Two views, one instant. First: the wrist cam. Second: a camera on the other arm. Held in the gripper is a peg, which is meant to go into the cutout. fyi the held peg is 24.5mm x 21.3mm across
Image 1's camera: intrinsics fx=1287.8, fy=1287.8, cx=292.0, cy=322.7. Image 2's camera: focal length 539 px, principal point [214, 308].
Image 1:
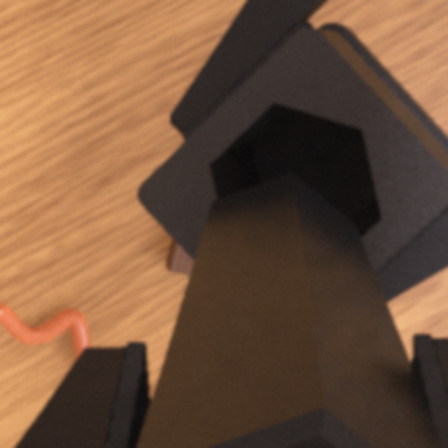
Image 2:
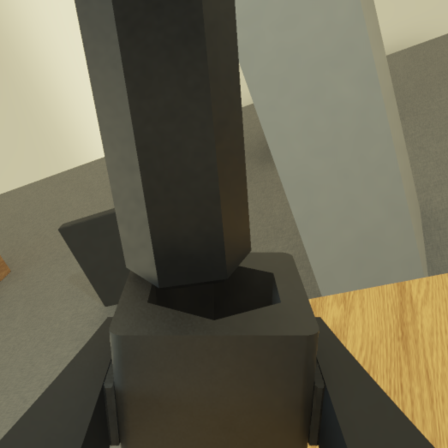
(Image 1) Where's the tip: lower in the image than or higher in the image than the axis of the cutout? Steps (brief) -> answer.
Tip at [277, 253], cutout at [295, 191]
Gap along the axis ≈ 1.3 mm
Pushed straight in, it lands at [278, 252]
Its miss has a component of 60.5 px toward the bottom of the picture
Scale that way ≈ 6.75 px/mm
Offset = 60.5 / 6.75 = 9.0 mm
Answer: lower
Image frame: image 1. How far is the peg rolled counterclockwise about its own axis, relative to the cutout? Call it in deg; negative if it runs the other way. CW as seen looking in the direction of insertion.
-24
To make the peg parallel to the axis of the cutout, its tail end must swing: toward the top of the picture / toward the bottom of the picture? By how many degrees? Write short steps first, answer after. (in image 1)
Tip at [277, 253]
50 mm back along its center line: [279, 336]
If it were straight, that would be at [228, 325]
The difference has a component of 10.6 px toward the bottom of the picture
At about 8.92 px/mm, that's 10.6 / 8.92 = 1.2 mm
Its tail end leans asin(1.2 / 50) = 1° that way, so its tip points toward the top of the picture
Answer: 1 deg up
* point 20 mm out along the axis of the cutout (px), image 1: [281, 208]
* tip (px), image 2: [189, 264]
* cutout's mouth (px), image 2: [214, 286]
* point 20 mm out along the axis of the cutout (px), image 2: [214, 177]
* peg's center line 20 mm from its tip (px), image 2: [176, 162]
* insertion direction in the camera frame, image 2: [0.00, 0.90, 0.44]
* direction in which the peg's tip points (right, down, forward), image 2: [0.09, 0.86, 0.50]
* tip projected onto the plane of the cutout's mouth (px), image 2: [190, 270]
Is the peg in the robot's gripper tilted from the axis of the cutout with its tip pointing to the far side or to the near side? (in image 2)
far side
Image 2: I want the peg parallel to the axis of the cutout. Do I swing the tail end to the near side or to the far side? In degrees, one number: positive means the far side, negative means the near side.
4
